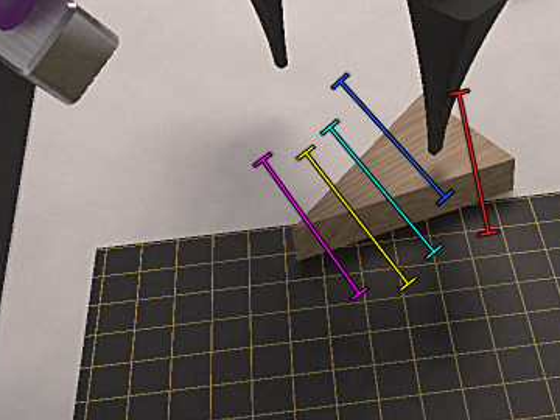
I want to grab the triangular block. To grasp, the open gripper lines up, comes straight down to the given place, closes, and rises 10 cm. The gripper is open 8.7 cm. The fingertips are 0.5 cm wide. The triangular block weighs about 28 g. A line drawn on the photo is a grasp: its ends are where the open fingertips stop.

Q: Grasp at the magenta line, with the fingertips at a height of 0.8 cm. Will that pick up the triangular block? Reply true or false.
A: true
